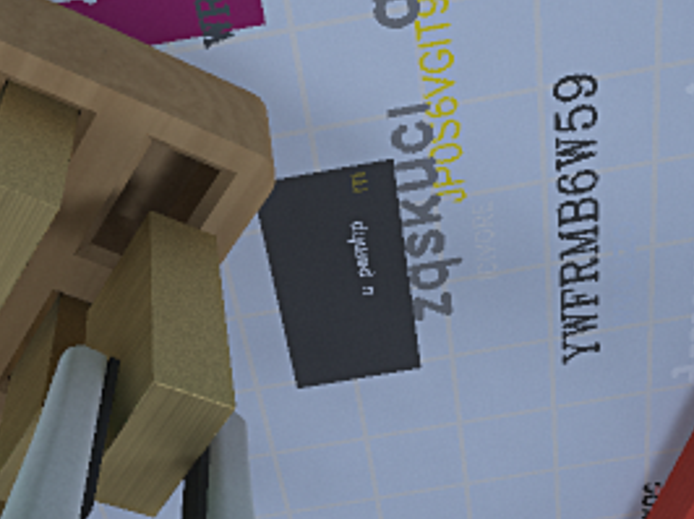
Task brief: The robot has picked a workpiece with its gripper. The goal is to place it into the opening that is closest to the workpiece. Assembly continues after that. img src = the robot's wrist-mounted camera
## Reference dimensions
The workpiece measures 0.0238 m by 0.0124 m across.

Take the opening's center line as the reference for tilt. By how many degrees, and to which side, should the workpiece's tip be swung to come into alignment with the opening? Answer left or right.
3 degrees, right
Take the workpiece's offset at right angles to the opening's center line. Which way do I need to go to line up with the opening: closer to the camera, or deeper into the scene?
Closer to the camera.
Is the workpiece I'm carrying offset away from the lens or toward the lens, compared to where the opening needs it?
It's offset away from the lens.
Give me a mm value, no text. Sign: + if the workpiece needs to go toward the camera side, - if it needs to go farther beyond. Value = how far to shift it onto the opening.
7.7
